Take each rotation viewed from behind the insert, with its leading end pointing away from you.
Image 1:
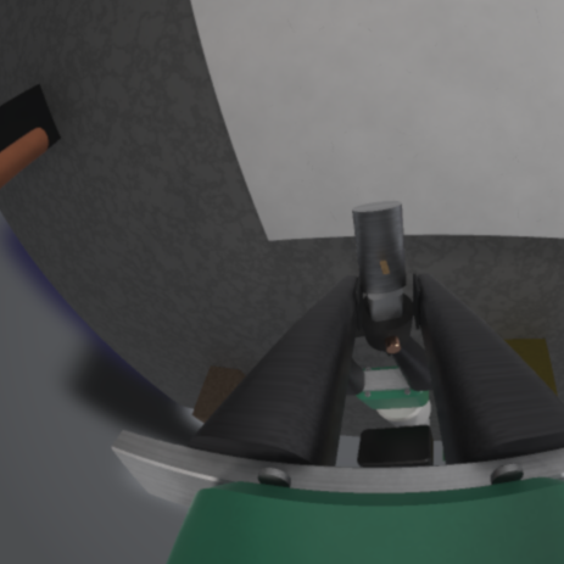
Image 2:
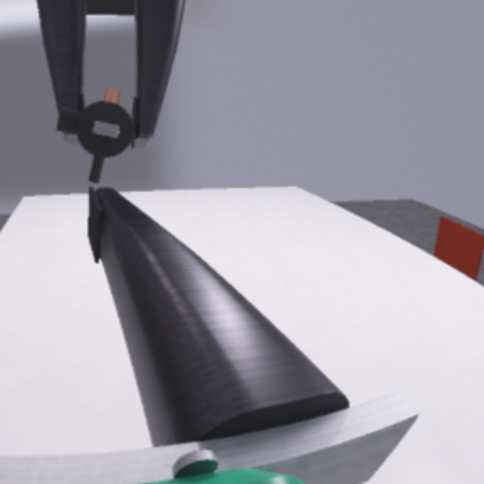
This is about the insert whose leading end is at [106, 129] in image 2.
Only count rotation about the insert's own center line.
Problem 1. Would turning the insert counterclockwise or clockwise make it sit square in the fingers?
Clockwise
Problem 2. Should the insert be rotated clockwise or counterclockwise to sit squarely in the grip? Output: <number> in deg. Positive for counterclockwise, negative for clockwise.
-10
